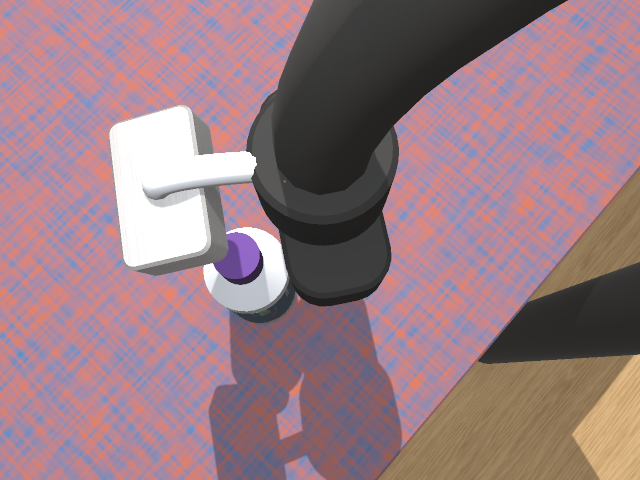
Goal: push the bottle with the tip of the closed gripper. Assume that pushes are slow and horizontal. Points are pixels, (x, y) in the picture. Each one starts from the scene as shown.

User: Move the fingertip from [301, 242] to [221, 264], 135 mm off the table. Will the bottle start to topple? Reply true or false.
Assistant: true

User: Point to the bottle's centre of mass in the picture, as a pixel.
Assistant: [253, 278]

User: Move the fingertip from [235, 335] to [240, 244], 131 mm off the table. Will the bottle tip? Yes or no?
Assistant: Yes
